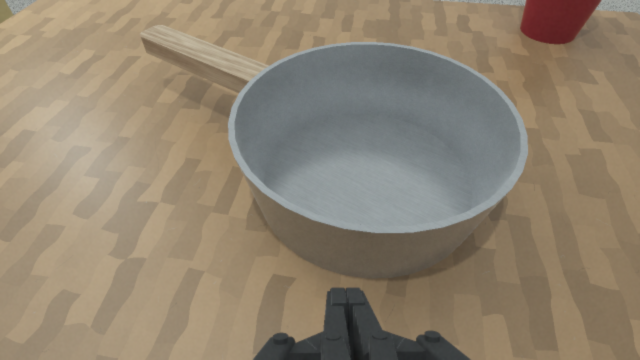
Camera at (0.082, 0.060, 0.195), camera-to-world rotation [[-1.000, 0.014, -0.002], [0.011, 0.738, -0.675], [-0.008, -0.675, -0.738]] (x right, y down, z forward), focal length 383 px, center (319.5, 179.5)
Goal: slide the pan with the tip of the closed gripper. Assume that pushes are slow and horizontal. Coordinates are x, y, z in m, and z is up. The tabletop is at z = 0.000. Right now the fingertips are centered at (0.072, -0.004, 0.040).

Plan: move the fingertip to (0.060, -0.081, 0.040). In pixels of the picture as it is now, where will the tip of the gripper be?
(360, 180)

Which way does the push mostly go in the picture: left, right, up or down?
up

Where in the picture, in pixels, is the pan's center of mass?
(359, 156)

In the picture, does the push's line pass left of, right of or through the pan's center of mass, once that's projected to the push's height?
Through it

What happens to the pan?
It slides along with almost no turn.

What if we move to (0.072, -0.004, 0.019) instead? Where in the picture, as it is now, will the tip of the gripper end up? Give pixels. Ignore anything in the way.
(343, 337)
